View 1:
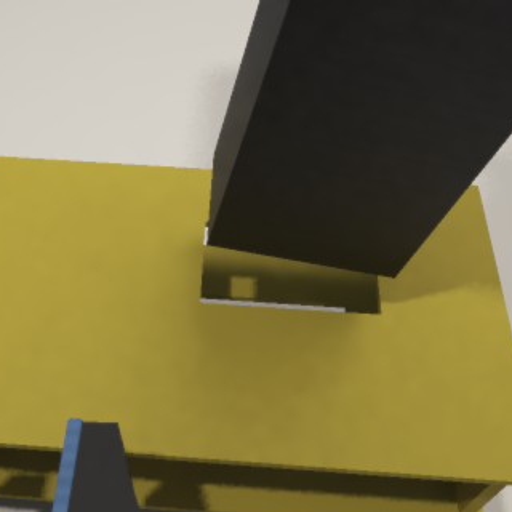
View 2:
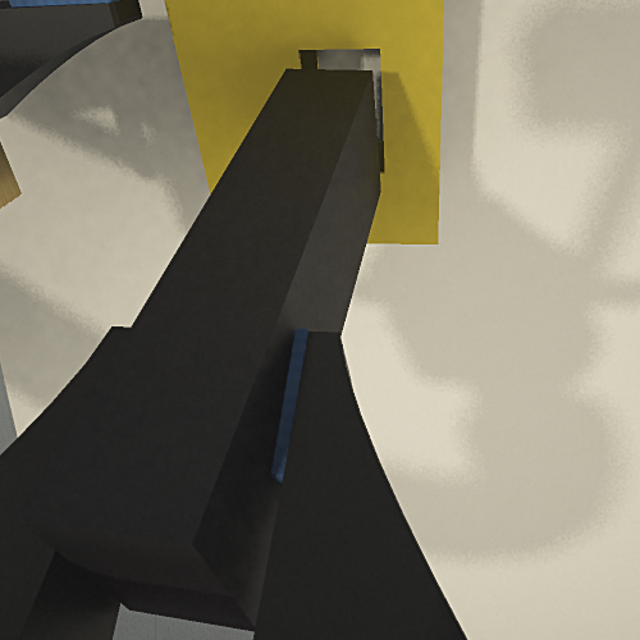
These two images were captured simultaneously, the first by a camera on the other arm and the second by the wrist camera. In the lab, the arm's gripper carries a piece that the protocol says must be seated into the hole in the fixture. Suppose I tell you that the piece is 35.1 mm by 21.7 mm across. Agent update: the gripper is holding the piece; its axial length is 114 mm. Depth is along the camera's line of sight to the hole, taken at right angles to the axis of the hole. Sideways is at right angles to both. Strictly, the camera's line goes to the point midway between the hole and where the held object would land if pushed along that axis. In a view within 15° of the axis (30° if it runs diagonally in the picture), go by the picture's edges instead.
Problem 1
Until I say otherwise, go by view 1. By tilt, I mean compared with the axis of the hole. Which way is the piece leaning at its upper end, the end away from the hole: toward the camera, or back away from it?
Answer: Toward the camera
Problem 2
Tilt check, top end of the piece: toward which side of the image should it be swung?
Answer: Left
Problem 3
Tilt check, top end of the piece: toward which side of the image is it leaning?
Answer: Right
